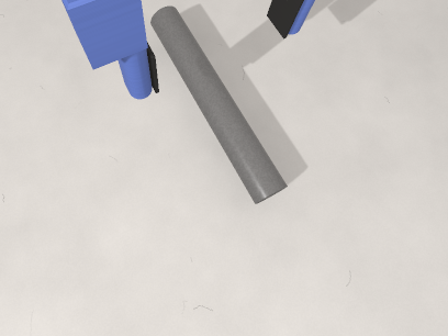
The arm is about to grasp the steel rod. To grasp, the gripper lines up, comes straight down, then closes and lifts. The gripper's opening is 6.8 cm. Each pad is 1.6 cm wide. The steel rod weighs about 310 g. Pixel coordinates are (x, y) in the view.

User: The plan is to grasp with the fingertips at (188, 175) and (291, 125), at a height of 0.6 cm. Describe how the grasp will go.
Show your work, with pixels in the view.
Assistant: Way in: clear.
The fingers overlap it by 1.4 cm from their tips.
Width at the pads: 1.9 cm
Once gripped, the pads press on it head-on.
Weight: about 310 g
Center of mass: (212, 97), 3.5 cm horizontally from the middle of where it's gripped
The pads can hold that.
Answer: It's held firmly, and lifts cleanly.
